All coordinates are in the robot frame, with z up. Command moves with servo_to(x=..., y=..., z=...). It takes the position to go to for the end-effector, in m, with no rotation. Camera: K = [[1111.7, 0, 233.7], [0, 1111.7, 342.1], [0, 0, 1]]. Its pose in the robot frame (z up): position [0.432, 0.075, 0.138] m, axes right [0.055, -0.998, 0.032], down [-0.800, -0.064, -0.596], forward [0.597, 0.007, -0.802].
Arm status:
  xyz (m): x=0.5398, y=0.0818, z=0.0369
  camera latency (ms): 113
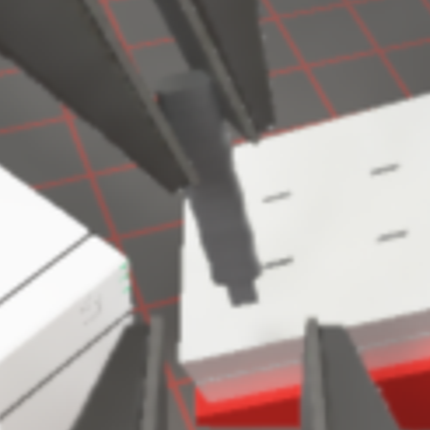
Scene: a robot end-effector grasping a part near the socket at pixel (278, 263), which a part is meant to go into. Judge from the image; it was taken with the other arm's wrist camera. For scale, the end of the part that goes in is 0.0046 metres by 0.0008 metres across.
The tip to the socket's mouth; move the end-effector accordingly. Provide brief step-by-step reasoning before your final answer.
Now at x=0.5398, y=0.0818, z=0.0369
Move by x=0.0104, y=-0.0049, z=-0.0022
x: 0.5398 + 0.0104 = 0.5502
y: 0.0818 - 0.0049 = 0.0769
z: 0.0369 - 0.0022 = 0.0347
Answer: servo_to(x=0.5502, y=0.0769, z=0.0347)
